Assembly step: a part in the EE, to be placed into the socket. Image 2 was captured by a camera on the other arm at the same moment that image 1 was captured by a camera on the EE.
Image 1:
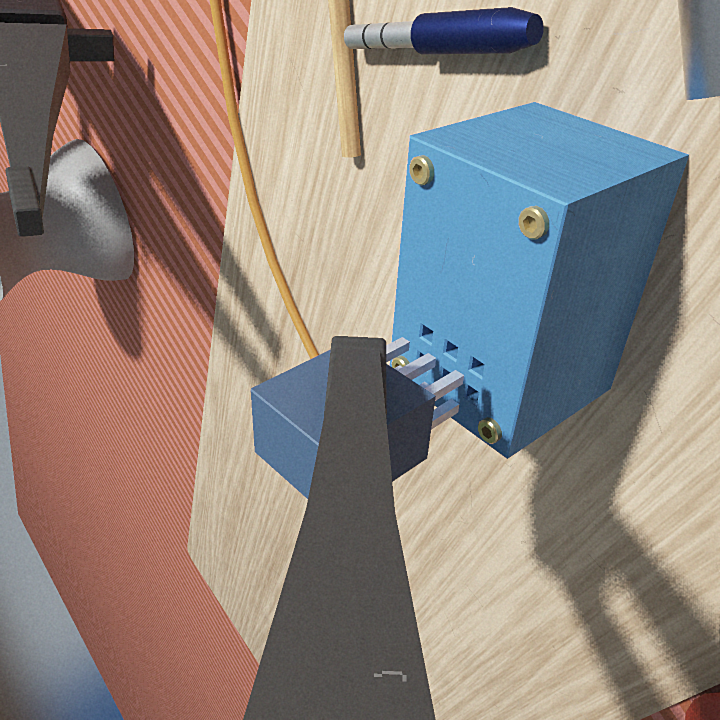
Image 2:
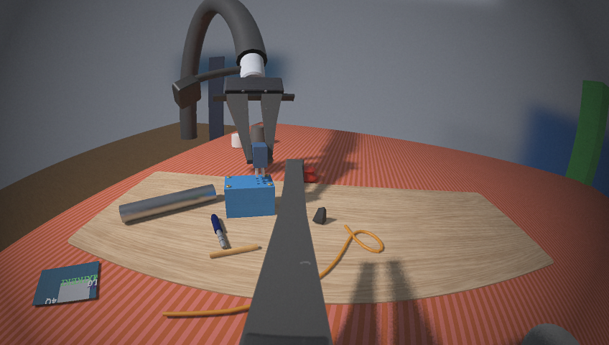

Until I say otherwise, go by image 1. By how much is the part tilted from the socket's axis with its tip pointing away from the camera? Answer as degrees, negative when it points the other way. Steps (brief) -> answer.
If it were straight, the part would be seen about 53° from end-on
It's seen about 51° from end-on
Its back end leans 53 - 51 = 2° towards the camera, so its tip points away from the camera
So: 2

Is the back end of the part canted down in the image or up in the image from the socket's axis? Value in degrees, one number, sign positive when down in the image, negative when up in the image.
2

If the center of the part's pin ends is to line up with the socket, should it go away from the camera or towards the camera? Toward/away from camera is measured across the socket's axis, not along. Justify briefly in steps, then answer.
Image 1: tip at (429, 374), socket at (448, 364)
Image 2: tip at (259, 174), socket at (261, 180)
Let g be the gap along the axis, d the offset away from image 1's camera, and s the offset downward in image 1
s ≈ 0.0 mm
In image 1 it looks 4.7 mm out along the axis: 0.78 g + 0.63 d = 4.7
In image 2 it looks 8.2 mm out along the axis: 0.91 g - 0.22 d + 0.34 s = 8.2
Solving: g = 8.3 mm, d = -2.8 mm
So: Away

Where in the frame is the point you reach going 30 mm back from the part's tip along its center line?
(328, 432)

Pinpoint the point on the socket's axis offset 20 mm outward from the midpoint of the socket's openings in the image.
(384, 398)

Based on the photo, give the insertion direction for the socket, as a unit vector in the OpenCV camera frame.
[0.76, -0.37, 0.54]

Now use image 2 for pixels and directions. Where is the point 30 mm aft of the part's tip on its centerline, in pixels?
(259, 151)

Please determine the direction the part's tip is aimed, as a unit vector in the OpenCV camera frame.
[-0.04, 0.94, 0.33]

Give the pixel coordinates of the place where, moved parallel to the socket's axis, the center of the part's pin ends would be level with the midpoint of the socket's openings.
(259, 180)

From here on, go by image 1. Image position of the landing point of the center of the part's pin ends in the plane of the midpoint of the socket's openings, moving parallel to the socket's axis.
(455, 360)
